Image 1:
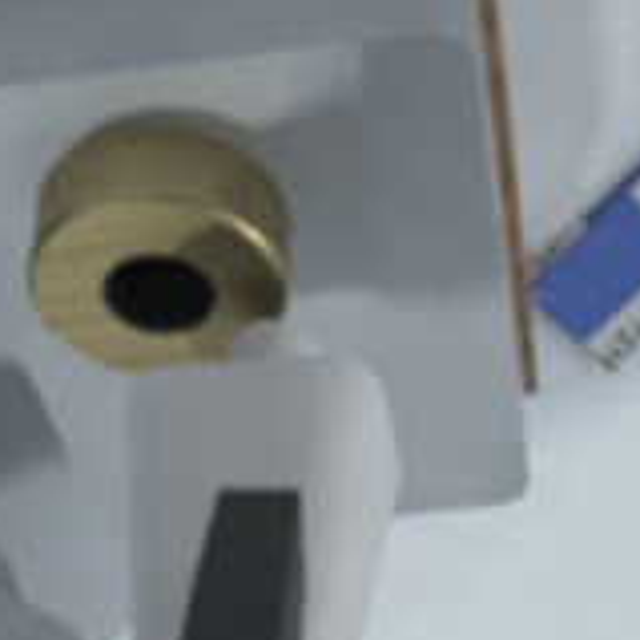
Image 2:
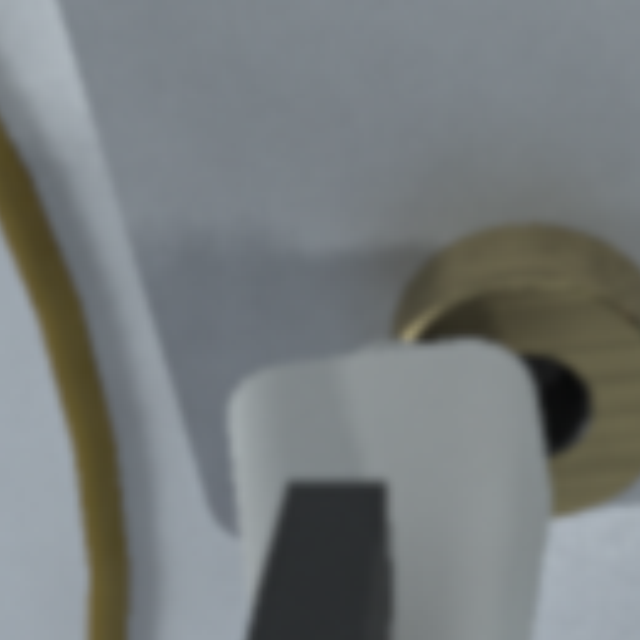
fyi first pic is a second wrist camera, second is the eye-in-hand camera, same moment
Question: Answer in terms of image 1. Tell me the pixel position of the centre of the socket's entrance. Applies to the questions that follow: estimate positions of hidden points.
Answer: (159, 295)

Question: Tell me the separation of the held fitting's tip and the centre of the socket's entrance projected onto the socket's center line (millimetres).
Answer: 2.6 mm

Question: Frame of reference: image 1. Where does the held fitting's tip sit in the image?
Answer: (276, 351)

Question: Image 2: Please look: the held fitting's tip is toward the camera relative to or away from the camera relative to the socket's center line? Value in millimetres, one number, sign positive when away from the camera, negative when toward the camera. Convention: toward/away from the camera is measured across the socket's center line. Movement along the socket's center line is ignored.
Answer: -3.3

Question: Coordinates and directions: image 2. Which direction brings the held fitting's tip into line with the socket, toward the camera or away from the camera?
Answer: away

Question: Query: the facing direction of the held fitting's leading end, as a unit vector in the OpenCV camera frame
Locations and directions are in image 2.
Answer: [-0.03, -0.67, 0.74]

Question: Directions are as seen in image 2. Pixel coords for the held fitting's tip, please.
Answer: (395, 382)

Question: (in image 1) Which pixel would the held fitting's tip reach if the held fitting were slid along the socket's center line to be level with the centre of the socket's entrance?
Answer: (276, 327)

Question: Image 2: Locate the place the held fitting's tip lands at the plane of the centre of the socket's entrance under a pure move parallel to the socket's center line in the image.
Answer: (397, 361)

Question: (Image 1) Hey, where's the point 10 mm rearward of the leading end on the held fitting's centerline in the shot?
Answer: (266, 443)

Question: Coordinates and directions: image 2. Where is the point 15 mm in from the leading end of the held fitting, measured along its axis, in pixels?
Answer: (392, 515)

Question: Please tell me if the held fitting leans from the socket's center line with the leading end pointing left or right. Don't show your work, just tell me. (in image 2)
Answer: left

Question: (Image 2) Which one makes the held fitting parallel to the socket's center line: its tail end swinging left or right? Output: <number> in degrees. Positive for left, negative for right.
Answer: +3.0

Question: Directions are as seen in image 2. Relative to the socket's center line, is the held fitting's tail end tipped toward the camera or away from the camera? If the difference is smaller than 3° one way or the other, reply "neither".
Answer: neither

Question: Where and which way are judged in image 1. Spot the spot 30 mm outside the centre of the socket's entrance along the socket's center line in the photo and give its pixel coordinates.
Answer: (132, 602)

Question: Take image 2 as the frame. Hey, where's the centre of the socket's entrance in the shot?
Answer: (529, 408)

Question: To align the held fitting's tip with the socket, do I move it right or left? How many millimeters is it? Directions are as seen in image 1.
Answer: left, 9.9 mm

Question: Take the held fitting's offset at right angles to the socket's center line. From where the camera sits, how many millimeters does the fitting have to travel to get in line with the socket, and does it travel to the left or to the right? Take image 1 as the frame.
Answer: 9.9 mm, to the left
